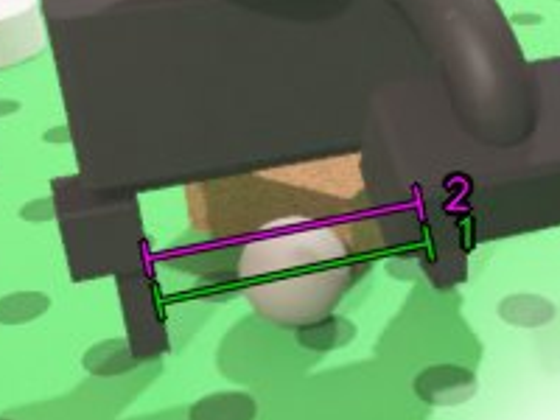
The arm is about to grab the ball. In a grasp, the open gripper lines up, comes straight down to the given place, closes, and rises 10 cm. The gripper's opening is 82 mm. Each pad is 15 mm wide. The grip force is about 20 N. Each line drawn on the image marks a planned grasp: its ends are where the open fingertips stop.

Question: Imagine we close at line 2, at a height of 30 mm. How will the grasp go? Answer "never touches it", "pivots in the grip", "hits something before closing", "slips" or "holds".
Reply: slips
